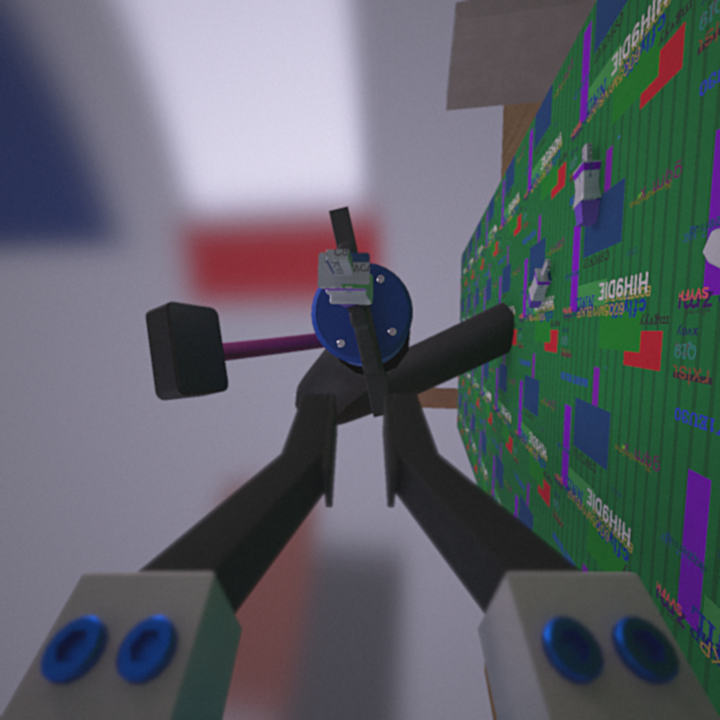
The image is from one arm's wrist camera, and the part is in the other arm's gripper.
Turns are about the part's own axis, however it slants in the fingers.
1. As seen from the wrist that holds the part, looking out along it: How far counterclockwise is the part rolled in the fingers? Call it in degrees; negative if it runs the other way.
13.7

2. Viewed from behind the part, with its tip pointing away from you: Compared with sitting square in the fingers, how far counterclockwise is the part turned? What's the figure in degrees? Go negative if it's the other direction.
13.7

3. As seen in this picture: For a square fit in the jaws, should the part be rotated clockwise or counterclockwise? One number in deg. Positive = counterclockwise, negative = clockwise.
13.7
